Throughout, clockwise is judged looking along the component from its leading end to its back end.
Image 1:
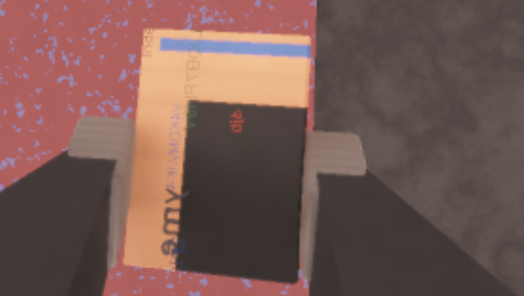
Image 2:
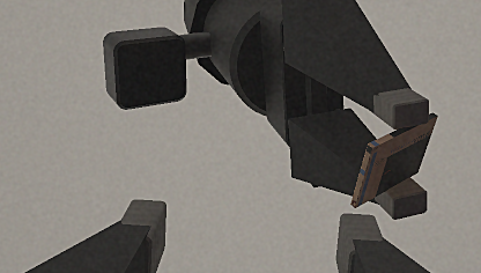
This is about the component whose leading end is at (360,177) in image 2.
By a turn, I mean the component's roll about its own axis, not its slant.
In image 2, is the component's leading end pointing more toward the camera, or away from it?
toward
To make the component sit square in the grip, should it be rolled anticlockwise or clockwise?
anticlockwise
